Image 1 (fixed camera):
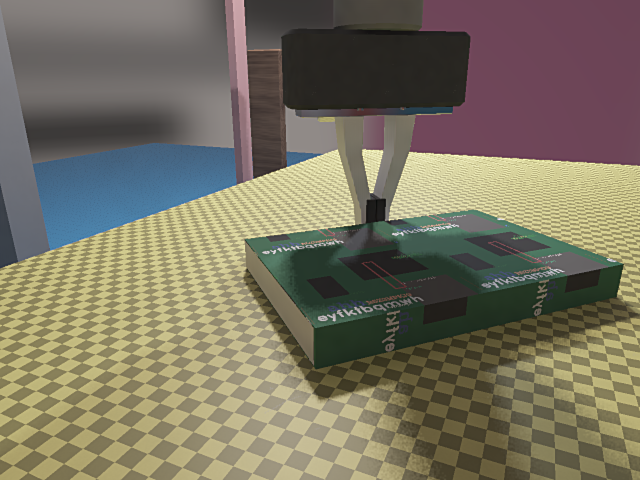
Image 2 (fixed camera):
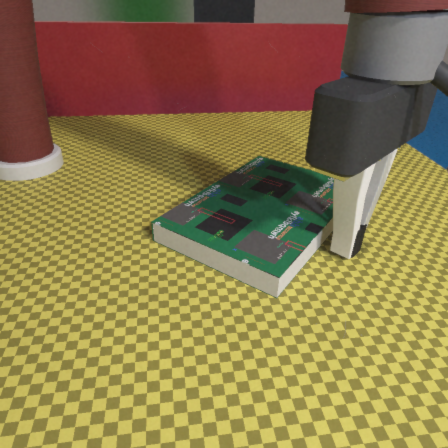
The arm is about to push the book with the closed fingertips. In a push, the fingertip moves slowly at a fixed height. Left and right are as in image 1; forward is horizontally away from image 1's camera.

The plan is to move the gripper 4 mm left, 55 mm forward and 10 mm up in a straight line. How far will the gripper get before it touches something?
All the way
